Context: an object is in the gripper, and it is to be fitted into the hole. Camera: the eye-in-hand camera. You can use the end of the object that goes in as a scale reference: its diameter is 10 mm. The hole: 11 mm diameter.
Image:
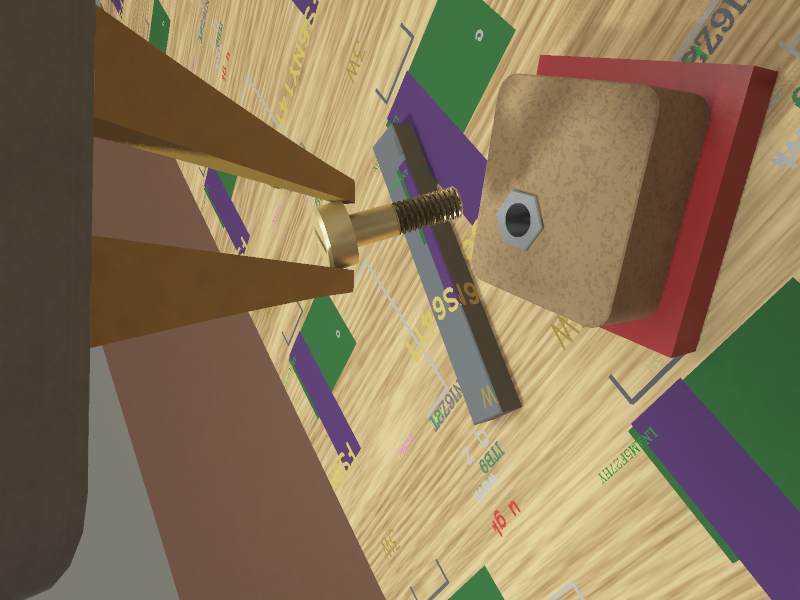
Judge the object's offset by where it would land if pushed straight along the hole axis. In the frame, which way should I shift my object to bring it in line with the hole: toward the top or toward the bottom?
bottom

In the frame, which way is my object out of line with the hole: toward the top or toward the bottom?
top

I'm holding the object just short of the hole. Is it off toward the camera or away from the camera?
It's off away from the camera.

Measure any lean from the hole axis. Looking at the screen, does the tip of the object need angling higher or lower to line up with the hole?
Lower

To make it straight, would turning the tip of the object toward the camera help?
No

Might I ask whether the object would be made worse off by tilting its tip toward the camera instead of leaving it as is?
Yes
